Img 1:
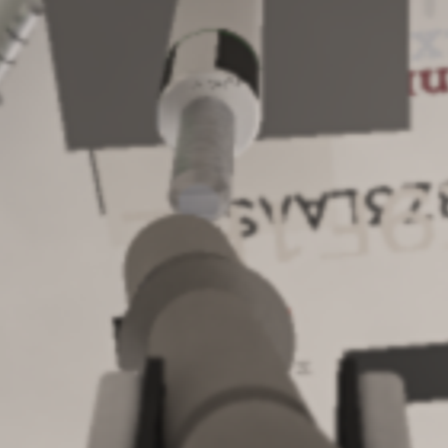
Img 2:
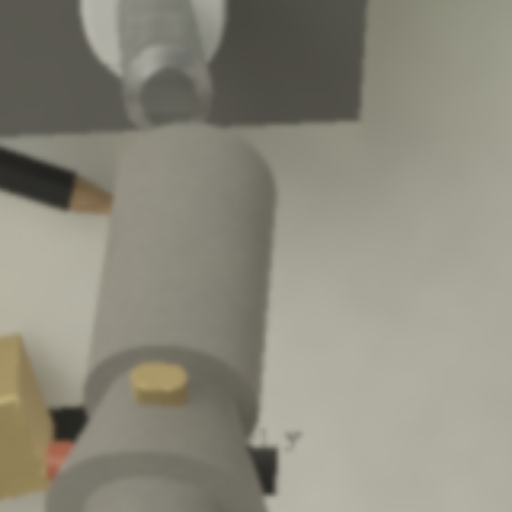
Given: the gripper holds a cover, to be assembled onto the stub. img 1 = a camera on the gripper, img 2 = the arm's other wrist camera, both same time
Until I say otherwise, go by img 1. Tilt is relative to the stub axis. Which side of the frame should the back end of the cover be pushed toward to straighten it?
Left

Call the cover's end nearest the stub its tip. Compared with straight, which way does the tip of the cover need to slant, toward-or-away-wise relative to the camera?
Toward the camera

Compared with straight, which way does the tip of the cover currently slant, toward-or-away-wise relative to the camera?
Away from the camera

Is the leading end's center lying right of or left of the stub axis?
left
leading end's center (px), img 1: (180,269)
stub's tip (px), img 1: (199,202)
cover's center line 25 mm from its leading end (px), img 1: (198,321)
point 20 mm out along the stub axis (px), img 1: (190,281)
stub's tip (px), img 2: (168,99)
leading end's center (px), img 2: (196,190)
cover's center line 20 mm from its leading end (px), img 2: (175,372)
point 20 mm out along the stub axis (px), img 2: (182,184)
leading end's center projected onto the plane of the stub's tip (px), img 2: (182,110)
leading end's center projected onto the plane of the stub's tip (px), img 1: (189,196)

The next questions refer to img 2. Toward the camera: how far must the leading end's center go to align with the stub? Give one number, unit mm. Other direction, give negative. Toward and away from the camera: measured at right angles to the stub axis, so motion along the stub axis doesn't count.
1.2

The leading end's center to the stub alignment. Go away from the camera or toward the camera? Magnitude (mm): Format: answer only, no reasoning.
toward, 1.2 mm
